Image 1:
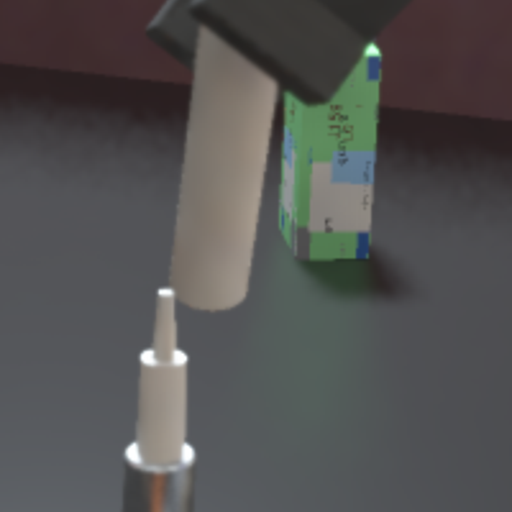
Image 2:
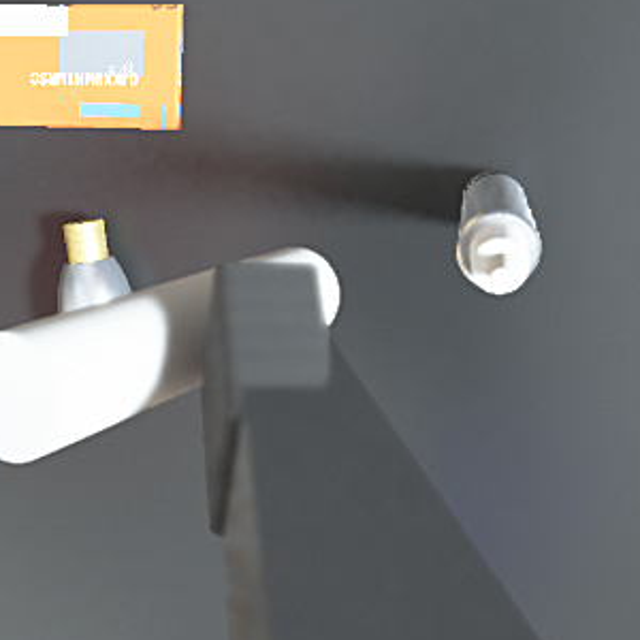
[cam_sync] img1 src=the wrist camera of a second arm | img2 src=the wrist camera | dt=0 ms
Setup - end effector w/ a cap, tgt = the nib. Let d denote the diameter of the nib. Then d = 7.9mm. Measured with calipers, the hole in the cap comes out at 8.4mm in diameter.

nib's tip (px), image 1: (166, 292)
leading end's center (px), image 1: (207, 288)
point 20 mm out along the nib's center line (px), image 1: (170, 170)
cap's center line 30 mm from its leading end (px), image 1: (231, 111)
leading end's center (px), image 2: (296, 292)
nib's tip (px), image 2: (501, 279)
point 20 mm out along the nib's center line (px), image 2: (504, 307)
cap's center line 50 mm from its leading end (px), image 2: (60, 379)
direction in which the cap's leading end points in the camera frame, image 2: [0.56, -0.23, 0.80]
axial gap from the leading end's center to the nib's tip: 9.1 mm
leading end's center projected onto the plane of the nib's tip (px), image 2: (306, 281)
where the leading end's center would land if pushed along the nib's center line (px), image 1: (205, 347)

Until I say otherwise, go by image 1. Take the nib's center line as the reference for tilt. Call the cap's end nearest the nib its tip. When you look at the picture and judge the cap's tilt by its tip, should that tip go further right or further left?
The tip should go further right.

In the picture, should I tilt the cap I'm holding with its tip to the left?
No

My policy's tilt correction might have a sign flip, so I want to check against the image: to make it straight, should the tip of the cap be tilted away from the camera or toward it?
The tip should be tilted toward the camera.

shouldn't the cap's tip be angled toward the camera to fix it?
yes

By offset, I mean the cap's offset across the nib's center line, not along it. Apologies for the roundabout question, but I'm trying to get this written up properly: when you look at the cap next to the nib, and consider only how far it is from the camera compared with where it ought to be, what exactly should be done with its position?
Move it farther from the camera

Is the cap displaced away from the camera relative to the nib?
No
